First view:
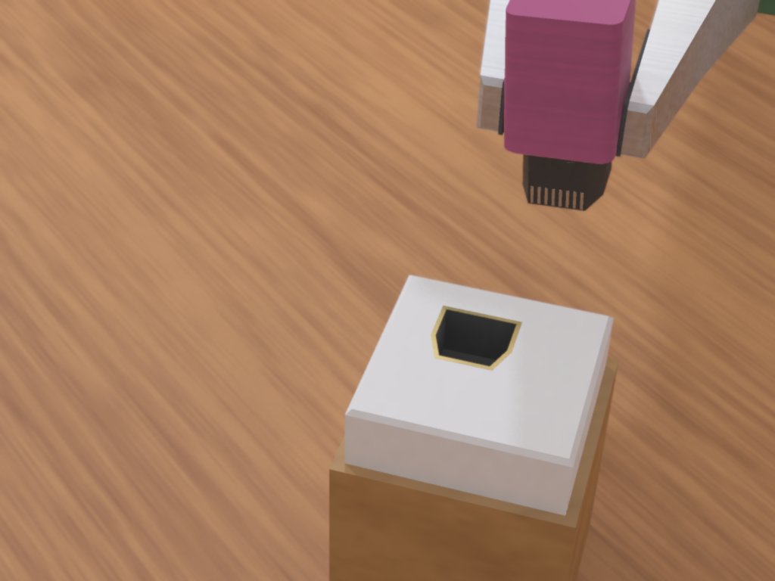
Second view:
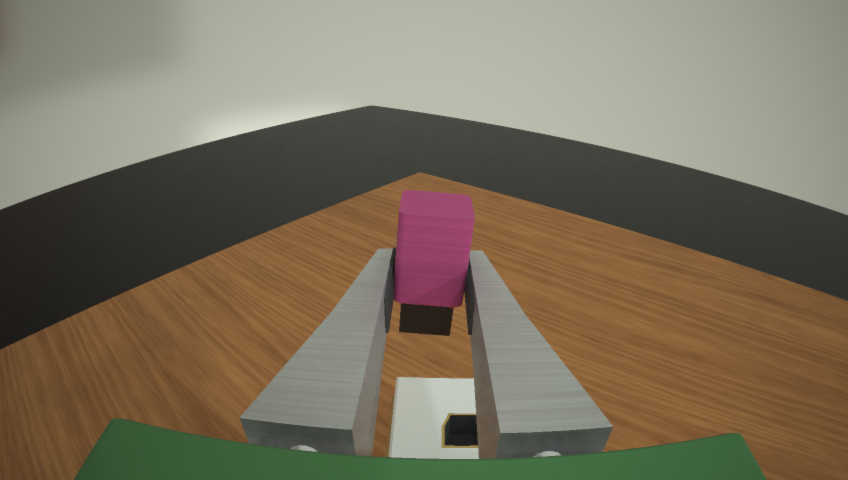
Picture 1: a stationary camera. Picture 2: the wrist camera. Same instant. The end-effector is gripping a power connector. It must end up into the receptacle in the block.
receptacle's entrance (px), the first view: x=472, y=338
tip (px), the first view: x=564, y=186
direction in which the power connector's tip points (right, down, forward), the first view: [0.04, 0.78, 0.62]
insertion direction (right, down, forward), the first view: [-0.03, 0.77, 0.64]
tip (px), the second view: x=424, y=320
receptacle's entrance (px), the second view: x=465, y=430
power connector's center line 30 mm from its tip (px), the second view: x=434, y=231
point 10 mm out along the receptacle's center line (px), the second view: x=467, y=411
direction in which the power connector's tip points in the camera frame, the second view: [-0.08, 0.90, 0.42]
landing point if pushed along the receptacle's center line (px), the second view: x=423, y=419
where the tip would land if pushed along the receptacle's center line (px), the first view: x=540, y=370
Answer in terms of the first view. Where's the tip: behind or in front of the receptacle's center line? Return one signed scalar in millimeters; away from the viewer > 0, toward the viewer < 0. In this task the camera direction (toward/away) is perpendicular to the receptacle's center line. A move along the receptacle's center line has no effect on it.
-7.3
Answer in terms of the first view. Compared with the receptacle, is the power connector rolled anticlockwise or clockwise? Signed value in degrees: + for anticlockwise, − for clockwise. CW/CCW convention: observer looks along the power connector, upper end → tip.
0
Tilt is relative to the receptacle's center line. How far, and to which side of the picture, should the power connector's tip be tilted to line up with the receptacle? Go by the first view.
4° to the left
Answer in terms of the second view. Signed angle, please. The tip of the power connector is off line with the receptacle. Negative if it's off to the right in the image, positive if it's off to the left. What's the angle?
4°
